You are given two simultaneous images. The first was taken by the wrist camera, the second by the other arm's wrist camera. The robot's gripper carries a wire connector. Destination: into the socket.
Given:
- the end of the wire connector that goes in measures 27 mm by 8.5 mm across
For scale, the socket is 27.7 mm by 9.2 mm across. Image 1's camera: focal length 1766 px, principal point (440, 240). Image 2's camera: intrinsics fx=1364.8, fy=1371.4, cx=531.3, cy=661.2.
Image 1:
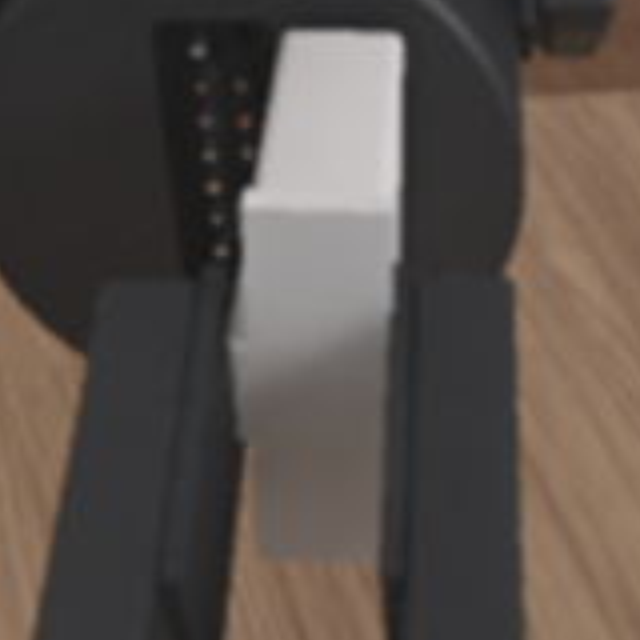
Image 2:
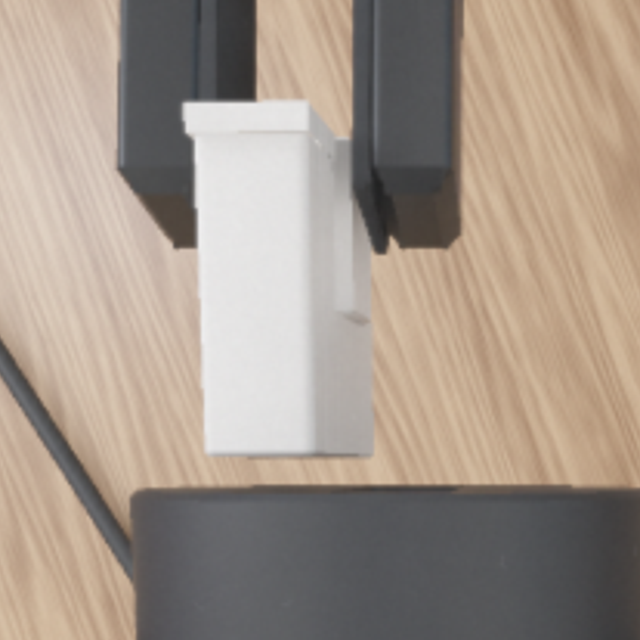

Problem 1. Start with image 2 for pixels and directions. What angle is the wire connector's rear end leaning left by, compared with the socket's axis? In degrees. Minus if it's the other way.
0
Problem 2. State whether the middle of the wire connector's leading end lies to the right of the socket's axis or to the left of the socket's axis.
Left
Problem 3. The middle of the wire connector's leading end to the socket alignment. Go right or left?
Right
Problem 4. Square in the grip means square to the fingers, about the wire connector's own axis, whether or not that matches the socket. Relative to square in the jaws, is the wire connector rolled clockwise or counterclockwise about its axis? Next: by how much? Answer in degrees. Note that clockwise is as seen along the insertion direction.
3° clockwise
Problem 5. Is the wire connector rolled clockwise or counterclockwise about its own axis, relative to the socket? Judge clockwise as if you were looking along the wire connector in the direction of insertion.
Clockwise
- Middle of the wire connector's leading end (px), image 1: (342, 190)
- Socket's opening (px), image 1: (228, 181)
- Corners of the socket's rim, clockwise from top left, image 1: (148, 21), (273, 18), (300, 325), (188, 327)
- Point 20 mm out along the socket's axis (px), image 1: (194, 334)
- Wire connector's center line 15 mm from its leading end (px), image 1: (330, 305)
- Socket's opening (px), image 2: (406, 488)
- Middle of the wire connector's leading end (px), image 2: (298, 457)
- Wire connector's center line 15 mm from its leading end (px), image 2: (294, 275)
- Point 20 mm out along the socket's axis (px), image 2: (403, 246)
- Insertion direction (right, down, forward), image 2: [0.00, 0.99, 0.14]
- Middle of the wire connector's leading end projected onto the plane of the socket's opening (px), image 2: (299, 488)
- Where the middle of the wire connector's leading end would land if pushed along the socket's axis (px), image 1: (345, 173)
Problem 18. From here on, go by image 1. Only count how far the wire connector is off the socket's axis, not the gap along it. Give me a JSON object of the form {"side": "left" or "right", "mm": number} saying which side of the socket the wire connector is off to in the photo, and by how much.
{"side": "right", "mm": 8.7}
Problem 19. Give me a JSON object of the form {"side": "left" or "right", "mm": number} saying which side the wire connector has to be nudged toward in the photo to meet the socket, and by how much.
{"side": "left", "mm": 8.7}
